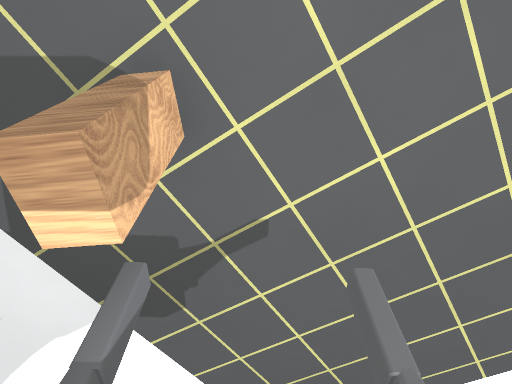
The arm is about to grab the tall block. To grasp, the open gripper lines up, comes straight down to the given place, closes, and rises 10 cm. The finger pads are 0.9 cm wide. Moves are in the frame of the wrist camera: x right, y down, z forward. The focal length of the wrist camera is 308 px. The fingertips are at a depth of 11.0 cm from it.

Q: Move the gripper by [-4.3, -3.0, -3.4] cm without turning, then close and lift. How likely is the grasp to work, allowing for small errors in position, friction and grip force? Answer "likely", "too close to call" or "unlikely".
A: likely
